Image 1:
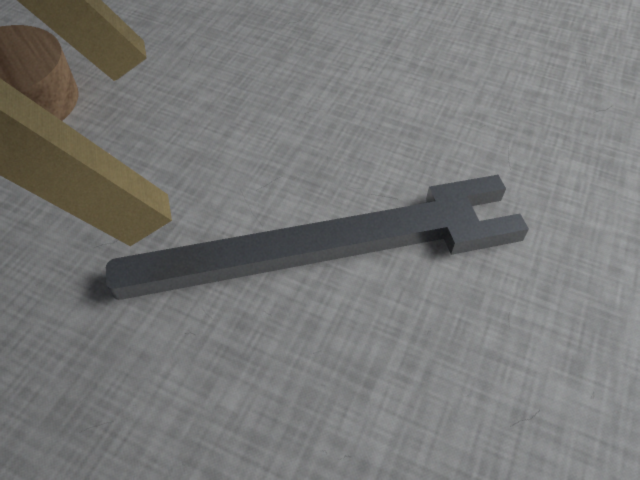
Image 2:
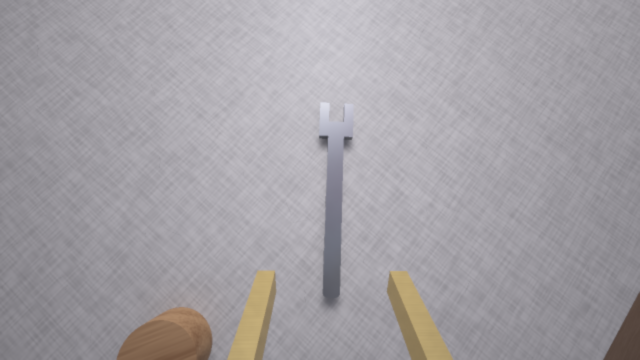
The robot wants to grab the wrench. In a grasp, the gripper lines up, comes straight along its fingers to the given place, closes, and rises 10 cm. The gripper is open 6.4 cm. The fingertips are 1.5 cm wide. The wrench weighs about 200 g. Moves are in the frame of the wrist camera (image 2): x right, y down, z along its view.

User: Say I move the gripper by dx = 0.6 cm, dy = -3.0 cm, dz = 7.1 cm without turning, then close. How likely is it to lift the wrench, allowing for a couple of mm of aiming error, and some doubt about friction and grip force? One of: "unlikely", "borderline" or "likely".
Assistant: likely
